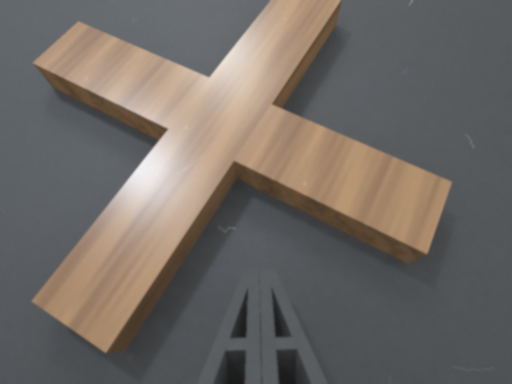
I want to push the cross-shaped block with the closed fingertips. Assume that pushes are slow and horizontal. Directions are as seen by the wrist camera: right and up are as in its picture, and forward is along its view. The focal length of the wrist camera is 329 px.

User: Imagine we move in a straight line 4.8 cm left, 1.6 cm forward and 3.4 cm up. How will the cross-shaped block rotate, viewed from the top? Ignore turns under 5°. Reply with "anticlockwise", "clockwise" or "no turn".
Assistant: clockwise
